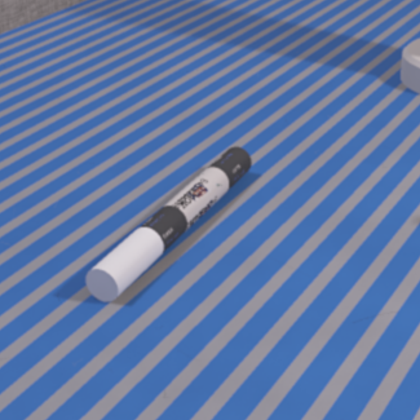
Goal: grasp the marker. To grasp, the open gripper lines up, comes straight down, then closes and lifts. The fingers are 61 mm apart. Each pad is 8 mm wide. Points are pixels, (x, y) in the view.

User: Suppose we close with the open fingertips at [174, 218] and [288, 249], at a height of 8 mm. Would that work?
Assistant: No.
